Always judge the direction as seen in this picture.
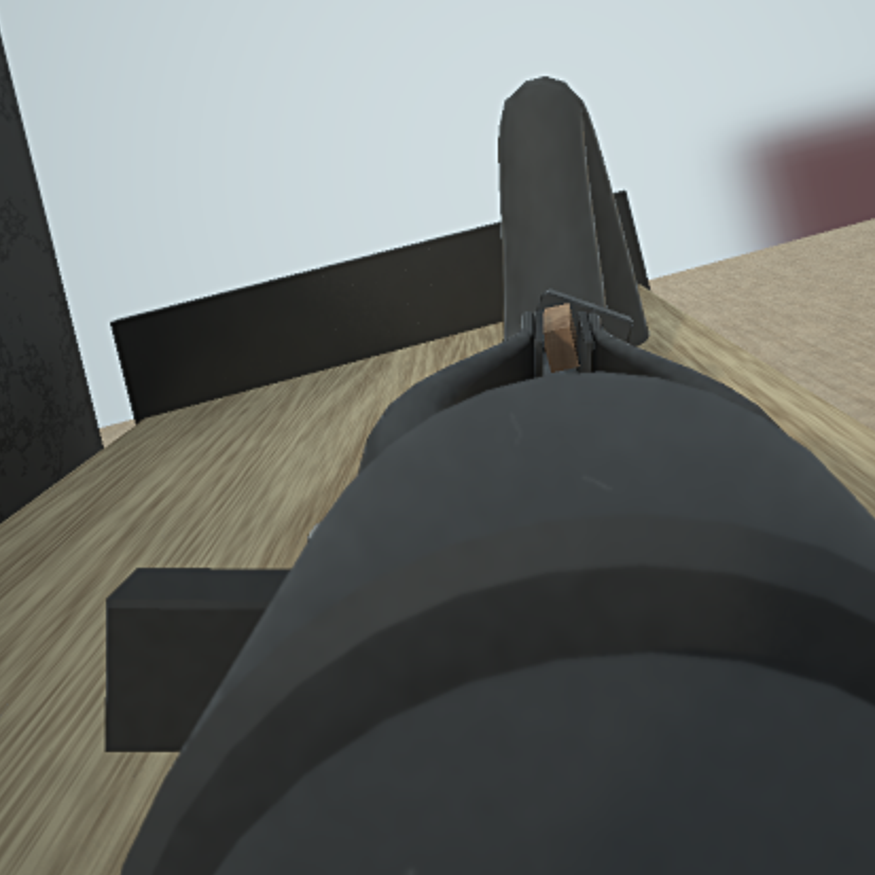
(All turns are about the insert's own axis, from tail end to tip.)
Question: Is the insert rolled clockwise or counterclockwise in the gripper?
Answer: Counterclockwise
